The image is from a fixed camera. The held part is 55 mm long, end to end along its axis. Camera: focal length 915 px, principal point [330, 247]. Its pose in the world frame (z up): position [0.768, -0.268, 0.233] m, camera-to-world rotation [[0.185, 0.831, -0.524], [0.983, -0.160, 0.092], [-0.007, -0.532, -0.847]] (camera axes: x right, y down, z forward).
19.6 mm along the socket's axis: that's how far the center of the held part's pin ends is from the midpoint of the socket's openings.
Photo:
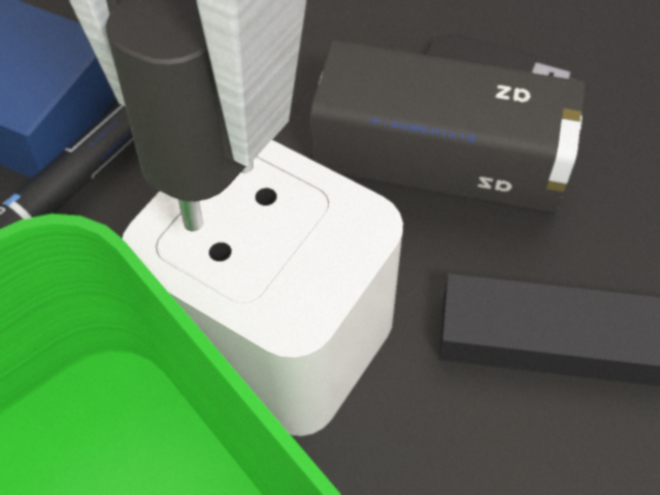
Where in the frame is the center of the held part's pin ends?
[219, 195]
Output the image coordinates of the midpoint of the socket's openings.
[243, 223]
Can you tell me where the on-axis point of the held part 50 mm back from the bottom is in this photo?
[192, 19]
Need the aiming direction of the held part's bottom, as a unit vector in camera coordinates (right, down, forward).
[0.00, 0.57, 0.82]
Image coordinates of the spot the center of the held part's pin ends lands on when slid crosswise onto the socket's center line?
[235, 175]
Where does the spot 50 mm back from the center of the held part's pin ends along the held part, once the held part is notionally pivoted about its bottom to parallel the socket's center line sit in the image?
[188, 29]
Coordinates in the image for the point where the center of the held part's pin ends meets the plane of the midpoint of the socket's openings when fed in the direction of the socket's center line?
[228, 243]
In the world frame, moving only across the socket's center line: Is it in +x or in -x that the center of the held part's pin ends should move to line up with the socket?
-x
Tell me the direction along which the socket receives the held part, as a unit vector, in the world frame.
[0.00, 0.00, -1.00]
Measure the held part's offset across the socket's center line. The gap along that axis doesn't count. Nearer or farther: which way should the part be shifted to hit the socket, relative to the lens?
Farther
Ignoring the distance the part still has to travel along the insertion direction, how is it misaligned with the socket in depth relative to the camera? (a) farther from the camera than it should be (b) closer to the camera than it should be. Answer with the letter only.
b
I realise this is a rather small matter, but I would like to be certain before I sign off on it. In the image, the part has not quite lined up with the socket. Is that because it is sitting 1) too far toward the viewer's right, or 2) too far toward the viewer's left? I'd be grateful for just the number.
2
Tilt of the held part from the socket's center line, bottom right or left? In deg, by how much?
left, 1°
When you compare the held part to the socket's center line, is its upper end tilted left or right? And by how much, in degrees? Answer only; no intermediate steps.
right, 1°
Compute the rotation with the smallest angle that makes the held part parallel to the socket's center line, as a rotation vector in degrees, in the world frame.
[1, 3, 0]
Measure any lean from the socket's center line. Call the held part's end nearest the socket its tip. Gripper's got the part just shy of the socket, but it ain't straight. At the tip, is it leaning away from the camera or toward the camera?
Toward
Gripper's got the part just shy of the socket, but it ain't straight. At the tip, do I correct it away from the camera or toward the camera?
Away
